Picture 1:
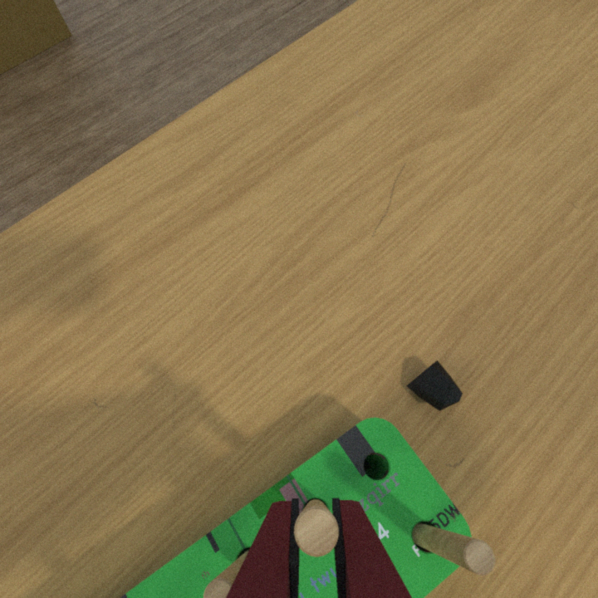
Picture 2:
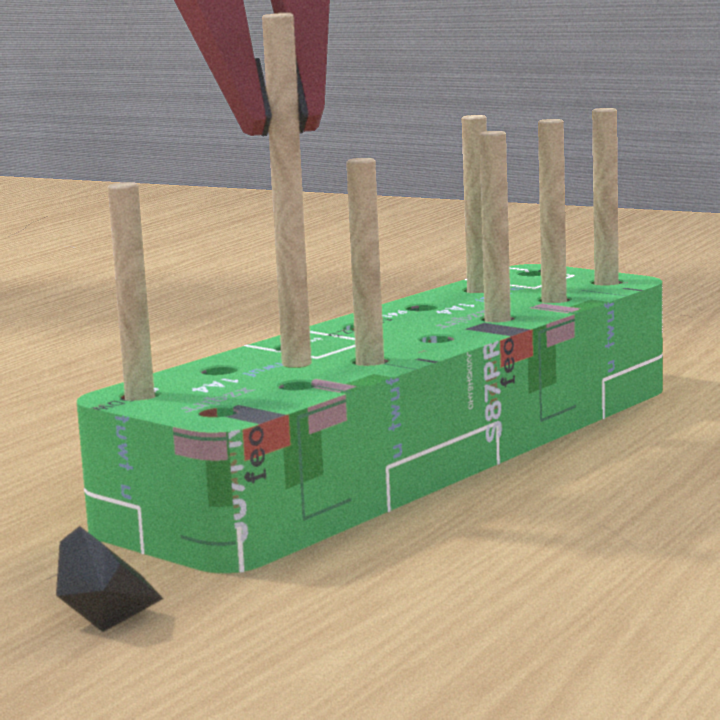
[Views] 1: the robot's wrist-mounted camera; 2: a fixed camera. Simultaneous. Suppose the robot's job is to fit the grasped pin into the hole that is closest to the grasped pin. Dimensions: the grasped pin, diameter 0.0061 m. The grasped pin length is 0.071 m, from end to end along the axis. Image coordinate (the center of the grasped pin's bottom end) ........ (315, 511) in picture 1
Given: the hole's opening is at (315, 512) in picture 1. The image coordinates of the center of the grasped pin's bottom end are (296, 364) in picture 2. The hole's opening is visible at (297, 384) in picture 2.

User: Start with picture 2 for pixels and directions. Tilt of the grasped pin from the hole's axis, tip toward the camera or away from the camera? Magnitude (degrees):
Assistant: 0°
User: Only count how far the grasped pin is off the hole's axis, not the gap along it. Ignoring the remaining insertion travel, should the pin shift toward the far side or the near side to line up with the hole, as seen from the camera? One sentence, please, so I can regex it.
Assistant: It should shift toward the far side.
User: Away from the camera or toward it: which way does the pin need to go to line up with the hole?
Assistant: away
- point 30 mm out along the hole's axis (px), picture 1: (316, 518)
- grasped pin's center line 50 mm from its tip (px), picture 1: (316, 521)
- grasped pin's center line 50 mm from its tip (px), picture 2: (283, 121)
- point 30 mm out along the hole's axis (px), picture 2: (289, 241)
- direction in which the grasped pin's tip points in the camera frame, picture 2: [0.04, 0.97, 0.25]
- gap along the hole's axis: 4 mm
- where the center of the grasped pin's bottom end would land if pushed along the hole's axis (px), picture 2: (298, 385)
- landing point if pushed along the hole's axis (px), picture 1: (315, 510)
